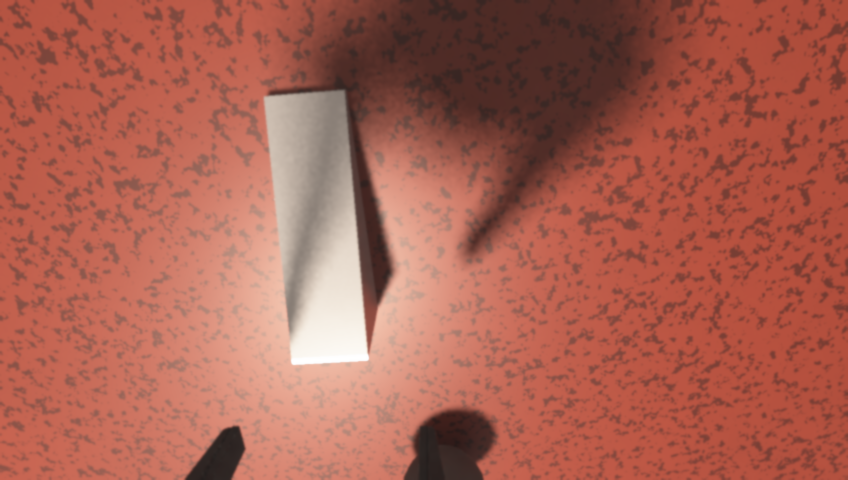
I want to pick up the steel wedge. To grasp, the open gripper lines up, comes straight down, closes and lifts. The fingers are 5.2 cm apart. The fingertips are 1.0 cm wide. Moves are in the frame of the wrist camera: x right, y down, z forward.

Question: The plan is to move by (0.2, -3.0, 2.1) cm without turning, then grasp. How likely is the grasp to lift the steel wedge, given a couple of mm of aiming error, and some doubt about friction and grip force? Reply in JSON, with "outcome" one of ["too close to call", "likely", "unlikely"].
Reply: {"outcome": "too close to call"}
